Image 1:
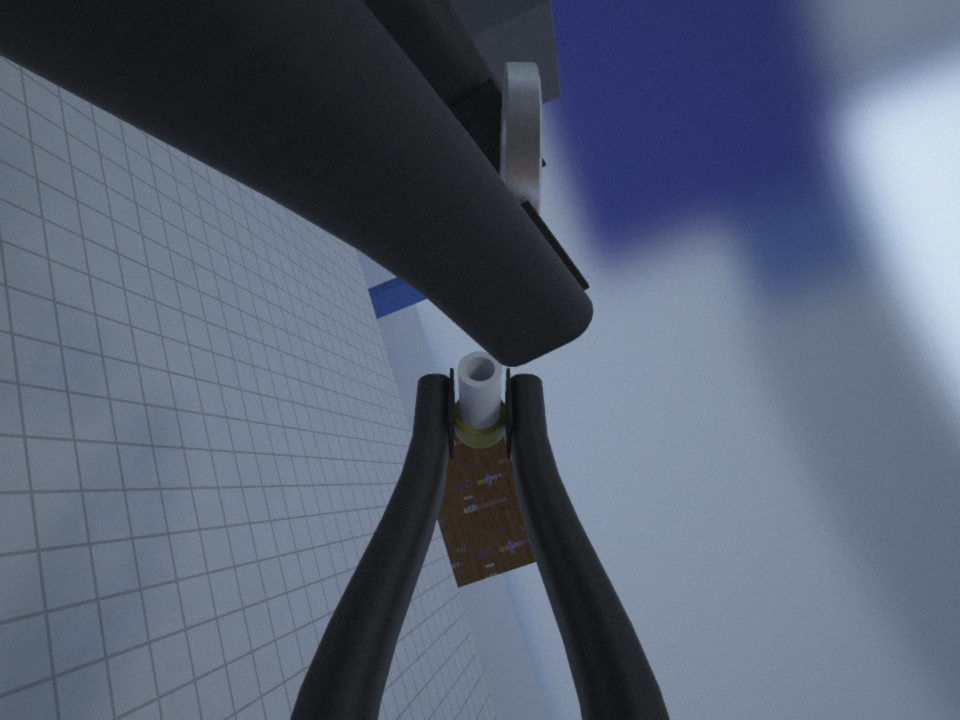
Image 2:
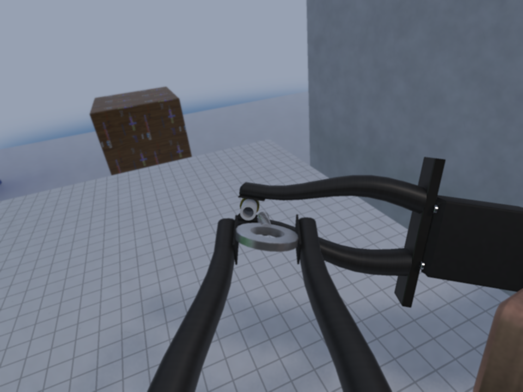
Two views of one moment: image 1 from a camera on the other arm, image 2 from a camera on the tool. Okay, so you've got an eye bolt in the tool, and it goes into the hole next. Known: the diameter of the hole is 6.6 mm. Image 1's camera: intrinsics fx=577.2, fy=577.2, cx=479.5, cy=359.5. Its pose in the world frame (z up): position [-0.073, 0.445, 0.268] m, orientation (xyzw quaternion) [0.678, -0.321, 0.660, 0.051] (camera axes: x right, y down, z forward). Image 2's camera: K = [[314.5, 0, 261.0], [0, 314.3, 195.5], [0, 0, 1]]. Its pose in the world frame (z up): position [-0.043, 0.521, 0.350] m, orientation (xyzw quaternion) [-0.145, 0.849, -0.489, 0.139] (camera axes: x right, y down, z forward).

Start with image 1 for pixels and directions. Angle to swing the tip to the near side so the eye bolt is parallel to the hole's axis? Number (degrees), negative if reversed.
3
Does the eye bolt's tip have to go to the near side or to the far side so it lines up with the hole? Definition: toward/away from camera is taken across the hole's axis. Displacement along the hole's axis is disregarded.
Far side
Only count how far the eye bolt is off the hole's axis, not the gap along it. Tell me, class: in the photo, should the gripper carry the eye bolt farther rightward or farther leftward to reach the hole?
It should carry it farther leftward.
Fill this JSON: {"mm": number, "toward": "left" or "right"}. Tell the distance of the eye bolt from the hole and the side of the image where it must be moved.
{"mm": 5, "toward": "left"}
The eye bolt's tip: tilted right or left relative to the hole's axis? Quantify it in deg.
Left, 1 degree
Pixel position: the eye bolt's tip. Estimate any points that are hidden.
[506, 326]
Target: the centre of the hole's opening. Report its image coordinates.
[479, 368]
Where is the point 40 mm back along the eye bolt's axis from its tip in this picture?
[521, 119]
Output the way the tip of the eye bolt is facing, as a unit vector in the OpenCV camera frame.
[-0.01, 0.56, 0.83]
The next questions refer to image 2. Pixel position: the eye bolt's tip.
[262, 216]
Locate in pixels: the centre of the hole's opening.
[248, 212]
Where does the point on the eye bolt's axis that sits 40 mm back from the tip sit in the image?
[268, 242]
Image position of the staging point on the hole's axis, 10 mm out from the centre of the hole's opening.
[247, 216]
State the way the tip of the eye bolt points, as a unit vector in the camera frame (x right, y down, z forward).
[-0.05, -0.18, 0.98]
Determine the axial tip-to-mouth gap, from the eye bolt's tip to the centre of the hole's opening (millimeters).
24 mm
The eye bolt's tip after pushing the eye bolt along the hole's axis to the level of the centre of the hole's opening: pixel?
[263, 206]
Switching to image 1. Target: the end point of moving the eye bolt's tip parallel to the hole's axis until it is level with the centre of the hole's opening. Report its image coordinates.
[501, 401]
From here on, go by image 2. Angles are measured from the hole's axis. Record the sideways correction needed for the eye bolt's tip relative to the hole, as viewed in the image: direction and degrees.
Right, 3°
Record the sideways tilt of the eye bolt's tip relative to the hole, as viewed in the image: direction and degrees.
Left, 3°
